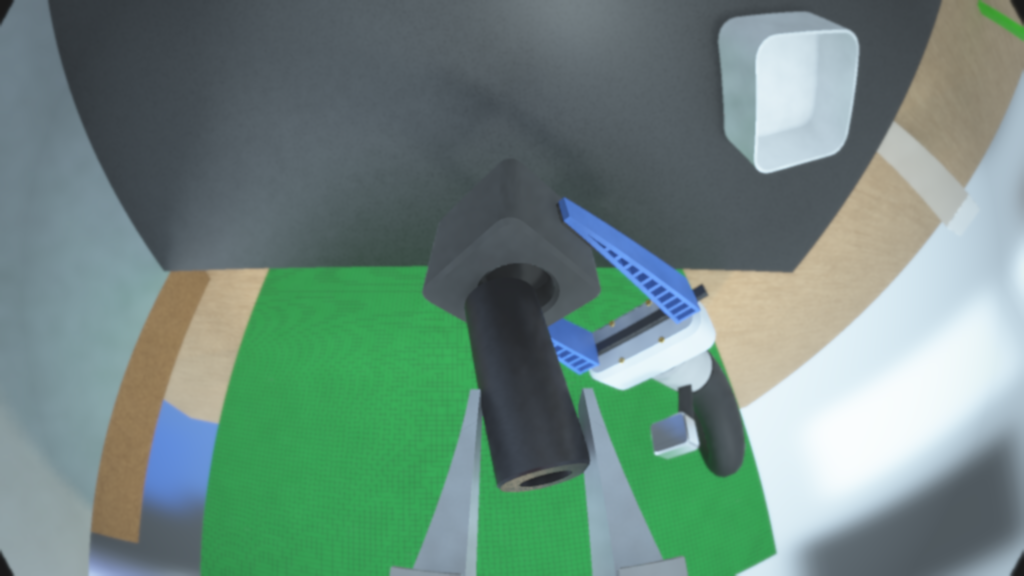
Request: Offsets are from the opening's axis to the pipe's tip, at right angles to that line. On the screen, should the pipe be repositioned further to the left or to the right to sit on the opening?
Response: It should be repositioned further to the right.

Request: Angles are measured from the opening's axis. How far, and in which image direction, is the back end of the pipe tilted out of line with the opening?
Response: 12° to the right

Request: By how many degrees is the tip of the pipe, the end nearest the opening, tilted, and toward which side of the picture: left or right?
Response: 12° to the left

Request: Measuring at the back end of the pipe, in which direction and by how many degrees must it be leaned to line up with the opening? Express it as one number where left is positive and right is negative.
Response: +12°

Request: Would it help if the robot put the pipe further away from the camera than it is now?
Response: No
